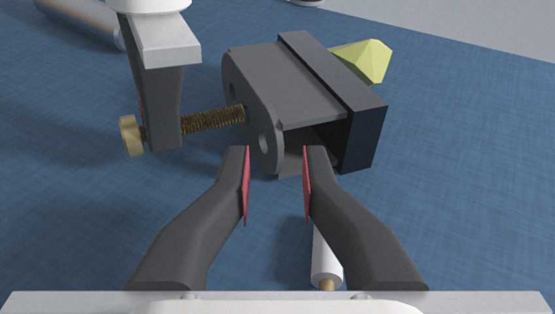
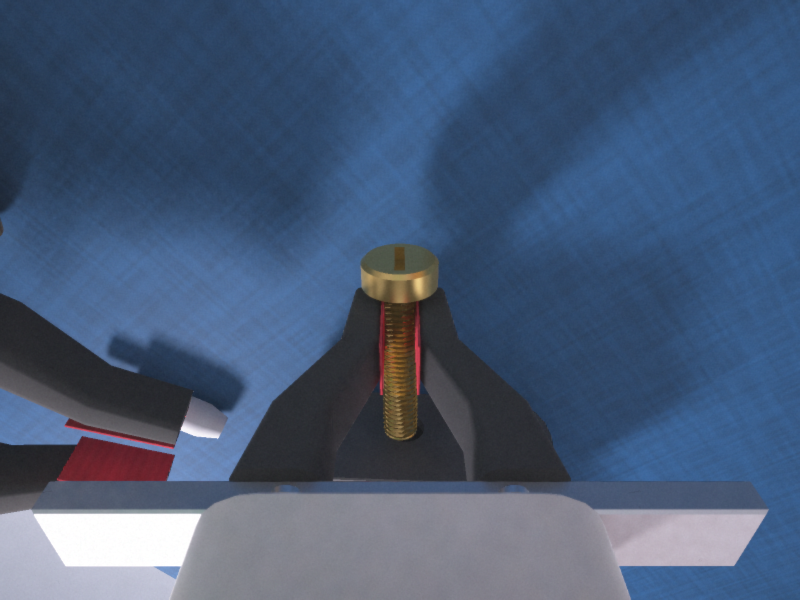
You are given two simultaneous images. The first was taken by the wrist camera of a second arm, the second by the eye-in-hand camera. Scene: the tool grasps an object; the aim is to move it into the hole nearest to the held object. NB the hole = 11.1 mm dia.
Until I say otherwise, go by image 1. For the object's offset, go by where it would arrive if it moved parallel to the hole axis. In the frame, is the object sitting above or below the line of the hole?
Above
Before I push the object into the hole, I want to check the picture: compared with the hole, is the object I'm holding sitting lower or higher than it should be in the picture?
higher
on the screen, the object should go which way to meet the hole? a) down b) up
a
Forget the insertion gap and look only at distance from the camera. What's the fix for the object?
Move it away from the camera.
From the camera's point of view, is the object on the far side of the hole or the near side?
The near side
